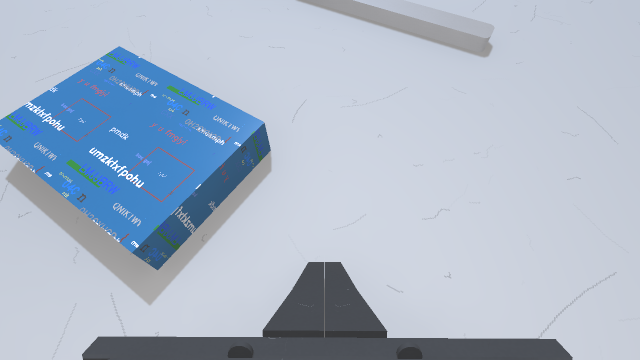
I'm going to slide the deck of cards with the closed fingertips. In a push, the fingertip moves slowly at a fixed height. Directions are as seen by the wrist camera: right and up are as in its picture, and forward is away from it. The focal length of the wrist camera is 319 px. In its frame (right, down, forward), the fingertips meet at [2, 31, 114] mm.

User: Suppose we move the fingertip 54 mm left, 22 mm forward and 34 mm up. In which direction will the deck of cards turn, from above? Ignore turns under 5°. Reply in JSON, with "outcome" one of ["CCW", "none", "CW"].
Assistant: {"outcome": "none"}

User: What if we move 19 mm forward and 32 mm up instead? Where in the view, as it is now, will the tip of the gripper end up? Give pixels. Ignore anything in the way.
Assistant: [323, 177]

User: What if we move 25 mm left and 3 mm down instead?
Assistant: [254, 275]

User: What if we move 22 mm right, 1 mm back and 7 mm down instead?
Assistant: [387, 288]
